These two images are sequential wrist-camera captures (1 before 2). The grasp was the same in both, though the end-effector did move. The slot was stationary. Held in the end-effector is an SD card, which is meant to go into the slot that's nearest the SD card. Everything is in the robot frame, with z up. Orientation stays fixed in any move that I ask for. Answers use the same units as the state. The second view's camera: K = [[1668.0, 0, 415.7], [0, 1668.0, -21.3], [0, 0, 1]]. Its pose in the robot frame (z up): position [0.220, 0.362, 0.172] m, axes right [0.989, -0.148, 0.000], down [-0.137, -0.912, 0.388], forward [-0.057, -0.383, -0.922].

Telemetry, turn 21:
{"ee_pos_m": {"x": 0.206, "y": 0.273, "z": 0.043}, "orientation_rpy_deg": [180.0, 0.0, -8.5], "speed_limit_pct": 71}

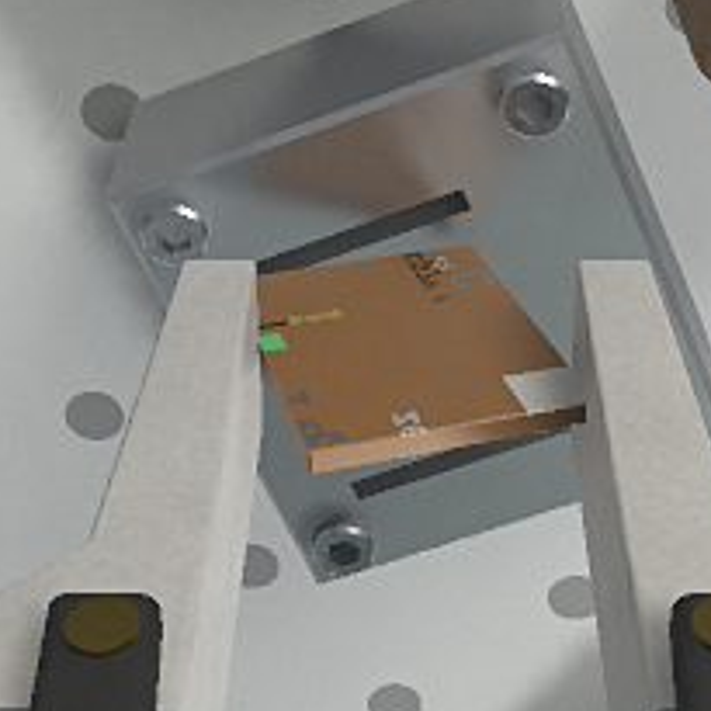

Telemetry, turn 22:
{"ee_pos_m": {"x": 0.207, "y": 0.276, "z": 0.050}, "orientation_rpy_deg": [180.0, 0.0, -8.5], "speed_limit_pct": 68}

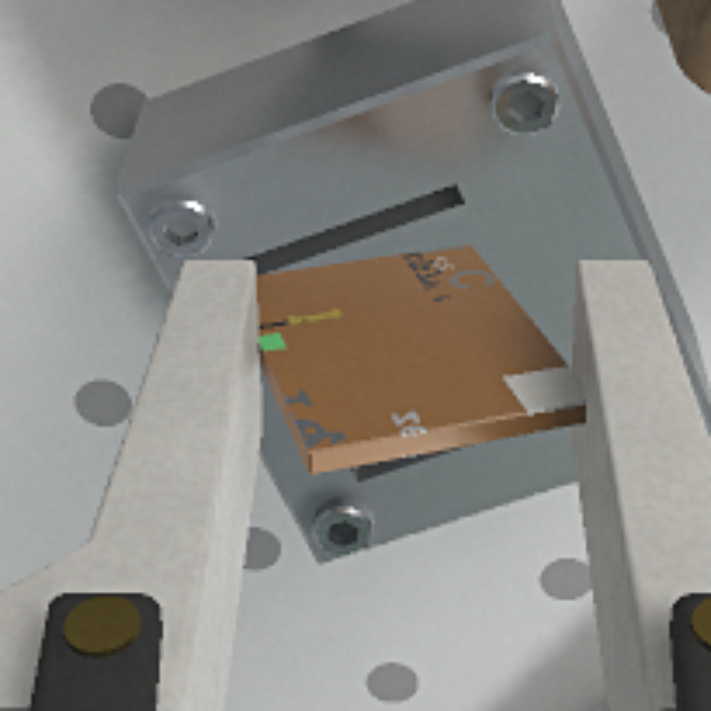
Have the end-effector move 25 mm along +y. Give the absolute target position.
{"x": 0.207, "y": 0.301, "z": 0.050}
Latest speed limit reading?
68%
